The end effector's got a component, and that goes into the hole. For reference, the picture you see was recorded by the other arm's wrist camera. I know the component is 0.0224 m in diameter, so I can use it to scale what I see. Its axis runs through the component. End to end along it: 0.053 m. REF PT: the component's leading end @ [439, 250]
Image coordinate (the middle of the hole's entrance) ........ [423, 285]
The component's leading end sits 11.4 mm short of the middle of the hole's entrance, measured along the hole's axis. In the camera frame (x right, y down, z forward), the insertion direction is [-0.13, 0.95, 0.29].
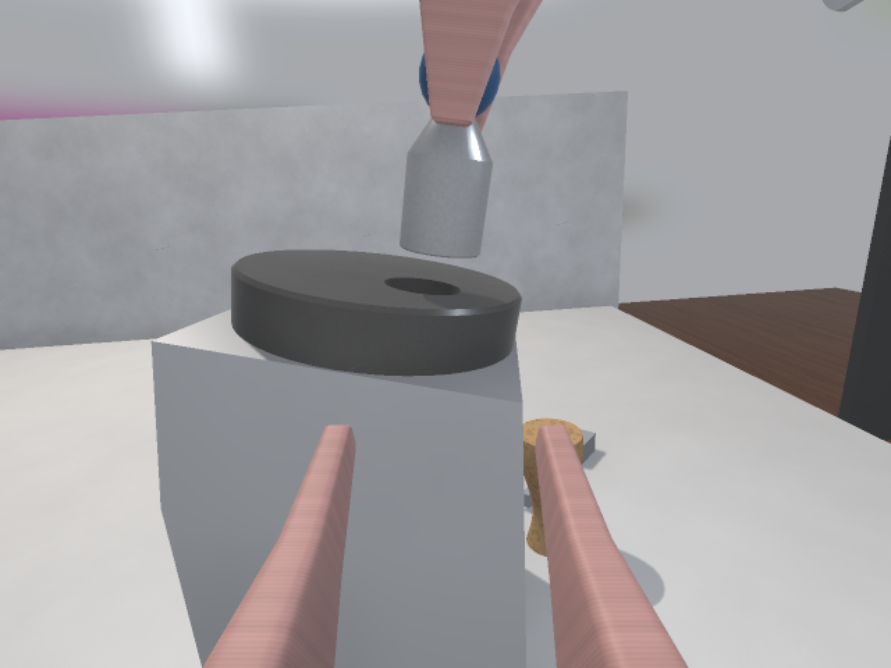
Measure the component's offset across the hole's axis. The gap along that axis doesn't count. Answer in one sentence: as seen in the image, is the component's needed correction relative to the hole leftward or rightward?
Its needed correction is leftward.
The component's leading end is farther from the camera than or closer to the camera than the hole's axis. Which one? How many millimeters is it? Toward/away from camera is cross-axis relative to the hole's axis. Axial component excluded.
4.8 mm closer
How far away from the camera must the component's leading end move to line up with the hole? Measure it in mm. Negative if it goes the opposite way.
4.8
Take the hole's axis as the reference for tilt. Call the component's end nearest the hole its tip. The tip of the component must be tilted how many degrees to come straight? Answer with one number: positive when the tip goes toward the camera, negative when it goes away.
+2°
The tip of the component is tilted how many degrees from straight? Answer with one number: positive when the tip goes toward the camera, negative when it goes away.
-2°
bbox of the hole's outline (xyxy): [384, 277, 461, 295]
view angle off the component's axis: 81 degrees
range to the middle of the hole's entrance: 13.7 cm
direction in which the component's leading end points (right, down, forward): [-0.12, 0.94, 0.33]
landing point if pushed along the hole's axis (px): [434, 290]
